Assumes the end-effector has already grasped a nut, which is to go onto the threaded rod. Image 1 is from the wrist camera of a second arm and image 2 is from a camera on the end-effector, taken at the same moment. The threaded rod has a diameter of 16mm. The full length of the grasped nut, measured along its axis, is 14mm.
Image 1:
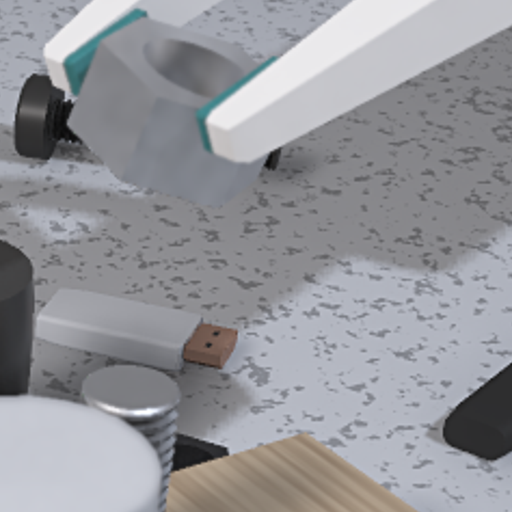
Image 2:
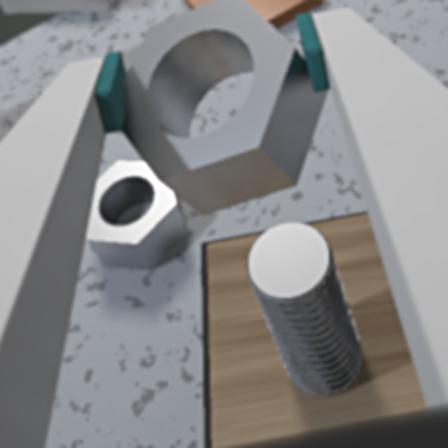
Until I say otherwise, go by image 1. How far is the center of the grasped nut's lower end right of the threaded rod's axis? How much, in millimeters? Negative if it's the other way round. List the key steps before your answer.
Lower end at (161, 153), threaded rod at (131, 387)
Gap along the axis ≈ 38.4 mm
Pushed straight on, it lands at (135, 385)
Its miss has a component of 3.6 px right
Scale that way ≈ 6.43 px/mm
Offset = 3.6 / 6.43 = 0.6 mm
=> 0.6

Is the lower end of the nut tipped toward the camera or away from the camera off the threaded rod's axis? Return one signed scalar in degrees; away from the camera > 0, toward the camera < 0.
3
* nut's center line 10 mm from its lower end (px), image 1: (188, 92)
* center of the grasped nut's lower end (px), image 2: (239, 122)
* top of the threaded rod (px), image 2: (288, 258)
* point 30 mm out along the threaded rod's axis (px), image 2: (249, 153)
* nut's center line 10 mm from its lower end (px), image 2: (210, 93)
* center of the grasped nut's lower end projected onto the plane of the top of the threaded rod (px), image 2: (290, 263)

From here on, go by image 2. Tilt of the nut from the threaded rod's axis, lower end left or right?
right

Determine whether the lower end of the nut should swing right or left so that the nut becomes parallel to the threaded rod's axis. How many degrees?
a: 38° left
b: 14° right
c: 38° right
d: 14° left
d
